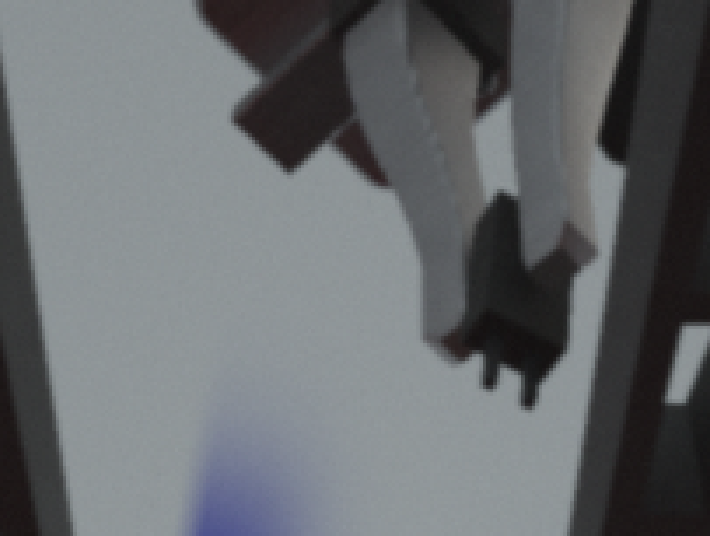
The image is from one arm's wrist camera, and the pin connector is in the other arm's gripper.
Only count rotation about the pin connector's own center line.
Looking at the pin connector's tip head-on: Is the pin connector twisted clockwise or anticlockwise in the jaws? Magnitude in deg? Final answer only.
18 degrees anticlockwise
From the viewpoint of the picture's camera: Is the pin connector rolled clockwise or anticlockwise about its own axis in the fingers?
anticlockwise
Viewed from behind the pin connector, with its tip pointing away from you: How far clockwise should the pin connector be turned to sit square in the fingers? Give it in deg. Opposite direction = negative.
-18
